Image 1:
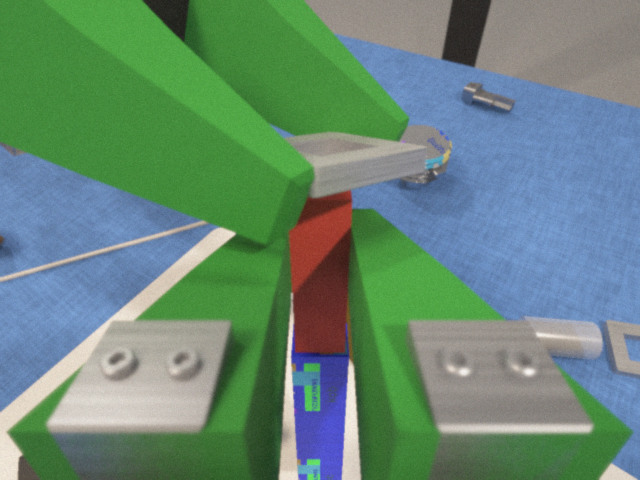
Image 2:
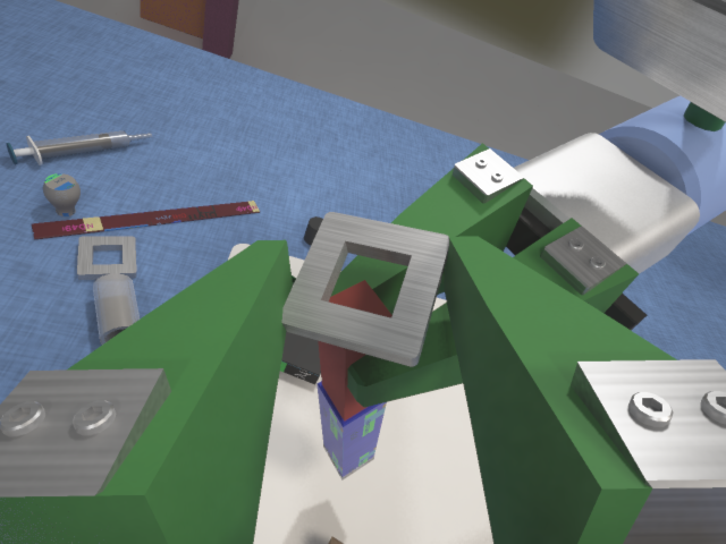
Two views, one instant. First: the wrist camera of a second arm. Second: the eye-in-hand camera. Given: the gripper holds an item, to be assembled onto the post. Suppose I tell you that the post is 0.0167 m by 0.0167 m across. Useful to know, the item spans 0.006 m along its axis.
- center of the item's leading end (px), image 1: (325, 169)
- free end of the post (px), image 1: (319, 185)
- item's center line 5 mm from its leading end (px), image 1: (325, 150)
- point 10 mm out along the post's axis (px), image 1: (319, 151)
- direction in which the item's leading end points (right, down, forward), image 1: [0.01, 0.92, 0.39]
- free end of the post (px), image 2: (355, 313)
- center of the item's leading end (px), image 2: (369, 288)
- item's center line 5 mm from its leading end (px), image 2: (367, 279)
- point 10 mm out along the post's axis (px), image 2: (356, 293)
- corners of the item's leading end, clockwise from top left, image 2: (330, 223), (450, 248), (416, 368), (283, 331)
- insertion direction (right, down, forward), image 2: [-0.04, 0.59, 0.81]
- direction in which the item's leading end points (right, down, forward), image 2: [0.11, 0.50, 0.86]
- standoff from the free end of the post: 7 mm
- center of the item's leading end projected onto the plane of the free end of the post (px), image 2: (368, 302)
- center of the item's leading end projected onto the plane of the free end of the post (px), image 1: (325, 194)

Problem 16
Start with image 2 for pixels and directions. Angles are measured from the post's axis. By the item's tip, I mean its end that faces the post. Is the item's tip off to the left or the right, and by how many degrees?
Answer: The right, 8°

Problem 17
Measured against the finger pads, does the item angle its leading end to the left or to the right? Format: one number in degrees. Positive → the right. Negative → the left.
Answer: 5

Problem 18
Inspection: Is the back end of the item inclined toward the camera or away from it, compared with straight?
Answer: The back end is inclined 6° toward the camera.

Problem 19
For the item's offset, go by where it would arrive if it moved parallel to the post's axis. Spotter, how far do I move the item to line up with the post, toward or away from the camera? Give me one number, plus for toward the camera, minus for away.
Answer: +4 mm

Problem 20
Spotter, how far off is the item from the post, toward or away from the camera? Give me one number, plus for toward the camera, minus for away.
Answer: -4 mm

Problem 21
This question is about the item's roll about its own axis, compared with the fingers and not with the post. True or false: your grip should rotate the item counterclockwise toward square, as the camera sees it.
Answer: True
